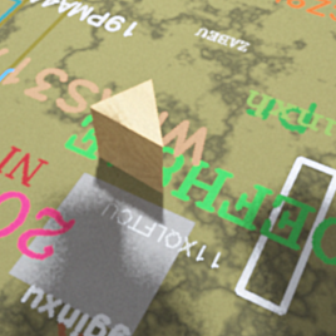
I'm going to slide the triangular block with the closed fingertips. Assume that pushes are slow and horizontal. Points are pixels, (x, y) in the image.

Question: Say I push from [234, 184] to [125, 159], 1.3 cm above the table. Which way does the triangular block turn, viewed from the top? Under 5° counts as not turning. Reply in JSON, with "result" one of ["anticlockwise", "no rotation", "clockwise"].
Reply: {"result": "clockwise"}
